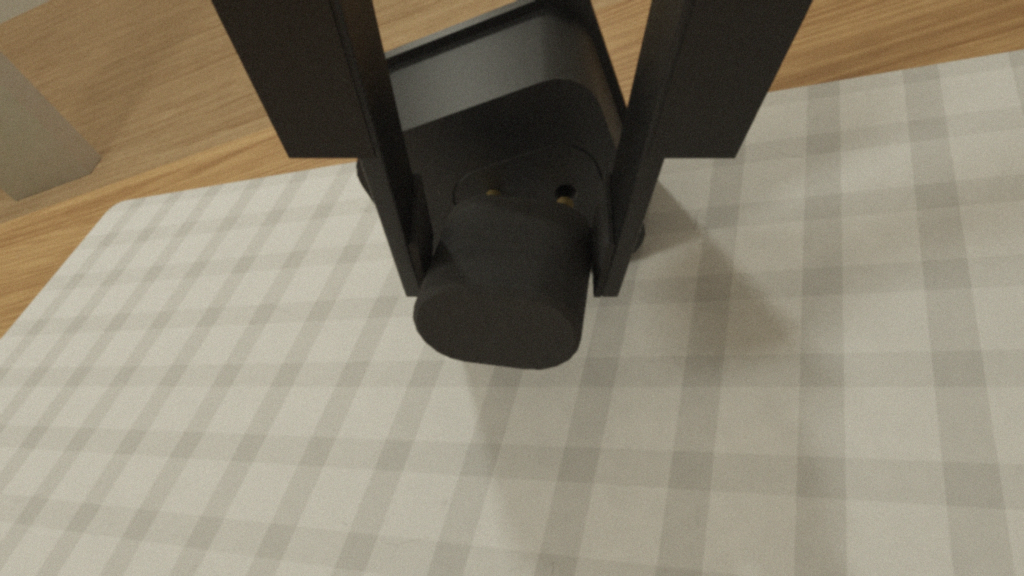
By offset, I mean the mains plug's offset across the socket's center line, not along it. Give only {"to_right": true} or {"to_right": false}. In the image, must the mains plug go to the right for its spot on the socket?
{"to_right": true}

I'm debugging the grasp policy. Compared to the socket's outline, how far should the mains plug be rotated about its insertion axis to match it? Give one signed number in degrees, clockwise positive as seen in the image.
-22°

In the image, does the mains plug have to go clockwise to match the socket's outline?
No.

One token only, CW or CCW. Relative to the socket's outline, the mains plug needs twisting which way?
CCW

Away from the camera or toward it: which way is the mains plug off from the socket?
toward

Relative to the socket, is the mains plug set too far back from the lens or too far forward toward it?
Too far forward toward the lens, 3 mm.

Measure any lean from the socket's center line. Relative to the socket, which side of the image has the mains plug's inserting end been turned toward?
Right

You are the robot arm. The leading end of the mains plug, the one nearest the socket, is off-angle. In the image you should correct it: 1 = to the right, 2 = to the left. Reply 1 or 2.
2

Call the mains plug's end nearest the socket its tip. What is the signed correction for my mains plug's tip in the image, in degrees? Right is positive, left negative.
-9°

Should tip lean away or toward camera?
toward

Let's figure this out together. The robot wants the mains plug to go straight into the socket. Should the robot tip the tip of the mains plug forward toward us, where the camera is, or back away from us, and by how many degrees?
Forward toward us, 5 degrees.

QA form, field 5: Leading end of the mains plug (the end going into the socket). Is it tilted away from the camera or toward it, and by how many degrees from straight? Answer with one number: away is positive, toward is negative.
5°
